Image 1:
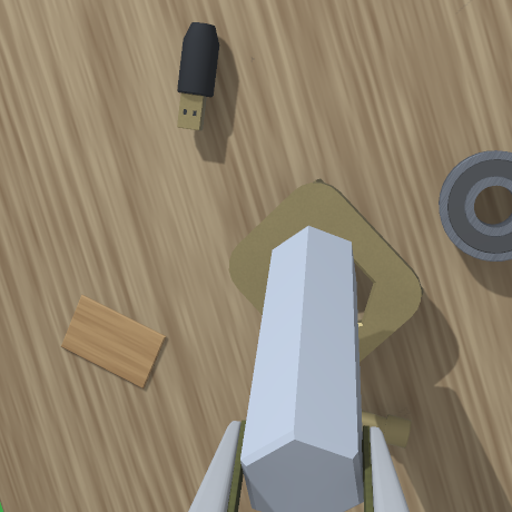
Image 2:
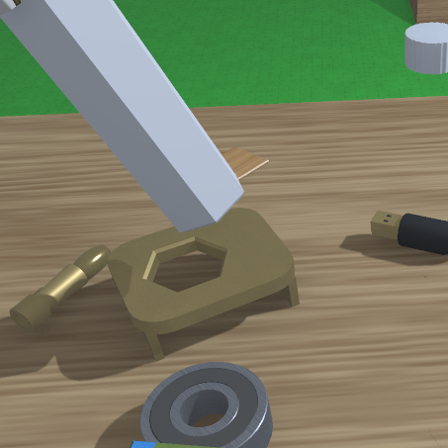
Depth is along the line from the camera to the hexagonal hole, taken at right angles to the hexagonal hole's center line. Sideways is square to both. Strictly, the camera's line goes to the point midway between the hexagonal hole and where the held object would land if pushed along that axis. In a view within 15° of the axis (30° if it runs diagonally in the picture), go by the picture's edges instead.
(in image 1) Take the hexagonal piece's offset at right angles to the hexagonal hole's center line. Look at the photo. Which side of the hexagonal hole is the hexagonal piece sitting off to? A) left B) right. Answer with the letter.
A
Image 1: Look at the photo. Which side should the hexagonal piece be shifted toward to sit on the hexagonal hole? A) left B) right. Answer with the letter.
B
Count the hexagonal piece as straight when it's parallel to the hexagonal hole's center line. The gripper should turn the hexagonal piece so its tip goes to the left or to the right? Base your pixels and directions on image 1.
So the tip goes to the right.
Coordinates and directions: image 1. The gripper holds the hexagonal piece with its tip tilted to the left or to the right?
The tip is tilted to the left.
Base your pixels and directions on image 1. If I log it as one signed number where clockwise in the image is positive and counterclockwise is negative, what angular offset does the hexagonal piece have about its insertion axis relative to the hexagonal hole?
-22°
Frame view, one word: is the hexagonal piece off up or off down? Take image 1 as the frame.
up
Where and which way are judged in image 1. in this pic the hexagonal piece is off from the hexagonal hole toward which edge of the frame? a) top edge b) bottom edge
a
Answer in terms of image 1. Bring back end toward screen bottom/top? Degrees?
Toward screen top, 22°
